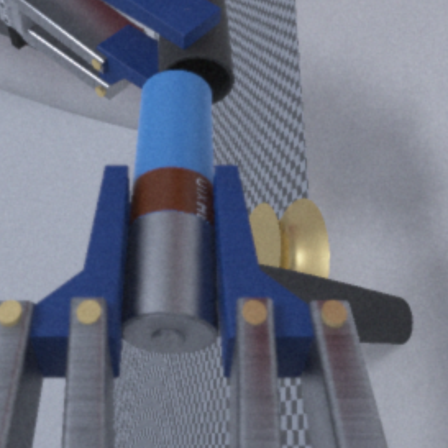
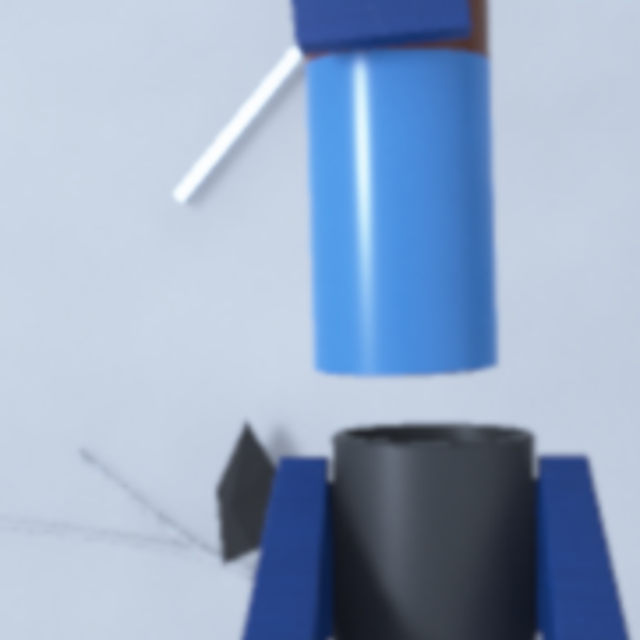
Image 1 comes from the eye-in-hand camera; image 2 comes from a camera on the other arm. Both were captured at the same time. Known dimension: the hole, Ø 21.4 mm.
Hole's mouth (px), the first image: [196, 83]
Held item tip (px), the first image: [176, 94]
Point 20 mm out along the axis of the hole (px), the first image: [198, 133]
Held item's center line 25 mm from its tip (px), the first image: [174, 162]
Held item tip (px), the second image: [406, 369]
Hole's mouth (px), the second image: [433, 432]
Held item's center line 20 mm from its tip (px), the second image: [401, 192]
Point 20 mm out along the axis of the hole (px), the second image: [432, 262]
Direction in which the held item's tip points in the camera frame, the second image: [0.03, 1.00, 0.00]
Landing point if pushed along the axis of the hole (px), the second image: [406, 437]
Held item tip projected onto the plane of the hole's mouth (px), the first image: [176, 76]
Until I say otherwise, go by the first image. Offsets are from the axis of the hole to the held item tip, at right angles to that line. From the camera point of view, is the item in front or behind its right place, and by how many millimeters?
In front, 3 mm
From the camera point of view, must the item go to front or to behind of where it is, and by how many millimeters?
To behind, 3 mm
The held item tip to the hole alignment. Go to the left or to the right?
Right
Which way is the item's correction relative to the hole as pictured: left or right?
Right
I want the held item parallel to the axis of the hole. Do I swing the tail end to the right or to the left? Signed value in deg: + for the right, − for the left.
2
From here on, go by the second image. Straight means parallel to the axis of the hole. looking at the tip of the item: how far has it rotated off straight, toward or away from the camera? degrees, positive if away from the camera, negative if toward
+2°
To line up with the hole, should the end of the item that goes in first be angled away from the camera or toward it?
toward
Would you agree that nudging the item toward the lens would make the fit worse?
Yes
